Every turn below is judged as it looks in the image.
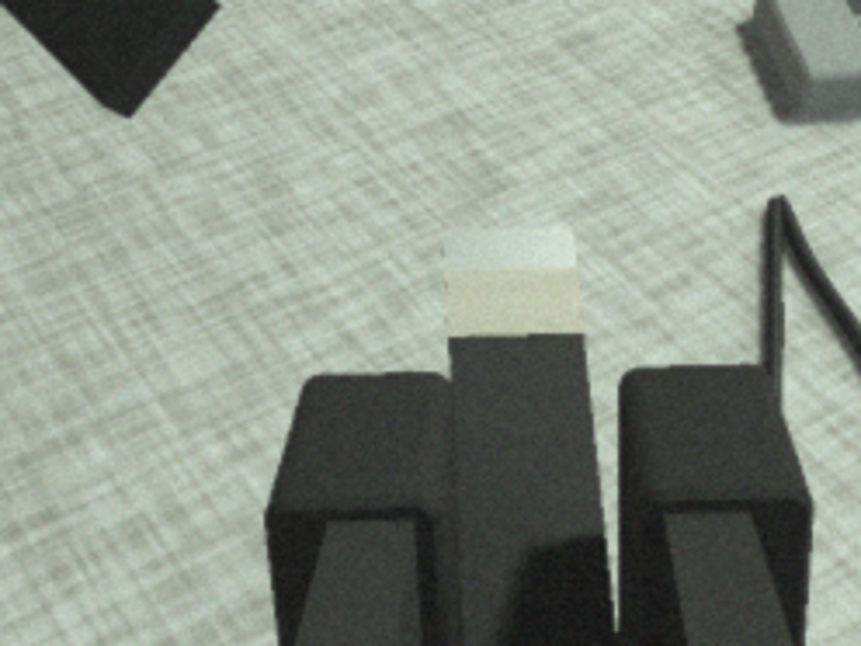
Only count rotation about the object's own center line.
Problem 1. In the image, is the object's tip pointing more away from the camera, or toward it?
away
